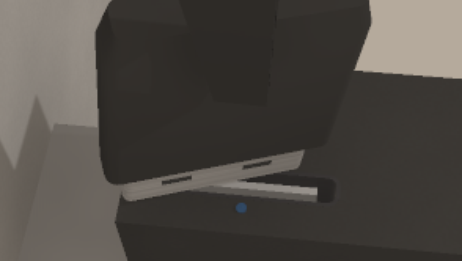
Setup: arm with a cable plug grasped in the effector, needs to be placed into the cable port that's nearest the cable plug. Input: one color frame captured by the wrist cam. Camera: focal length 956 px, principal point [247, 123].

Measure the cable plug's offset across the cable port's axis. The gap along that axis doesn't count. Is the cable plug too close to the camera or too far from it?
Too far
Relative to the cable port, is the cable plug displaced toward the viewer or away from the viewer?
Away from the viewer
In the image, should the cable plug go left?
No
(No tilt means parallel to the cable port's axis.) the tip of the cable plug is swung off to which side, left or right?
left
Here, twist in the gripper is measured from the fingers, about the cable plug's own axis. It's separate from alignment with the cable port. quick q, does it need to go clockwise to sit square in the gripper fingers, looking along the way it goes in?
yes
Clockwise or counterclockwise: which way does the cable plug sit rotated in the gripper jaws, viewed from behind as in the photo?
Counterclockwise
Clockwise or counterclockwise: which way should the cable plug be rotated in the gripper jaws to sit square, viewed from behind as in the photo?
Clockwise
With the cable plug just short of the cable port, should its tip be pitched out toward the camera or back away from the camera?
Out toward the camera
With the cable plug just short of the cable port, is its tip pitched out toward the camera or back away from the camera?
Back away from the camera
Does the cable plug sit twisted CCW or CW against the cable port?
It sits twisted 22° CCW.
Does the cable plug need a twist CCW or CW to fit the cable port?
It needs a 22° twist CW.
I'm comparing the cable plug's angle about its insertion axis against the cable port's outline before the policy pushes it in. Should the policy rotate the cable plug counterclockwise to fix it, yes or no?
No.
